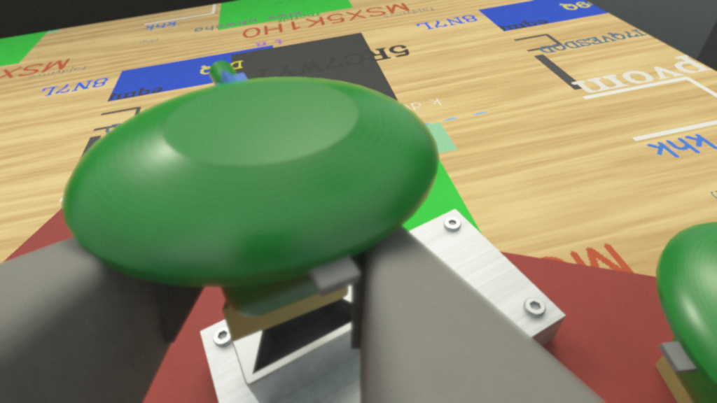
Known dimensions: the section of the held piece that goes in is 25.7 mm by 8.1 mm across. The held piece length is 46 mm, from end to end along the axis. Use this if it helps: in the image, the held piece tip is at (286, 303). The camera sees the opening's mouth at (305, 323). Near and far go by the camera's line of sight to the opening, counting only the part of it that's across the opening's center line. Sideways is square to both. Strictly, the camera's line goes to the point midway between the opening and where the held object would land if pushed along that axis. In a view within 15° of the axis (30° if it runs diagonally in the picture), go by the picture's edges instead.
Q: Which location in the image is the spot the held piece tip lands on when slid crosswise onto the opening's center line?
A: (296, 298)

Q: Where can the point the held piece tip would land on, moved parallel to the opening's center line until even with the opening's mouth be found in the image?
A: (296, 328)

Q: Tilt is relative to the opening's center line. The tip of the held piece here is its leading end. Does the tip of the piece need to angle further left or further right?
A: Further right

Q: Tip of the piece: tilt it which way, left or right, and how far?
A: 8.5° to the right
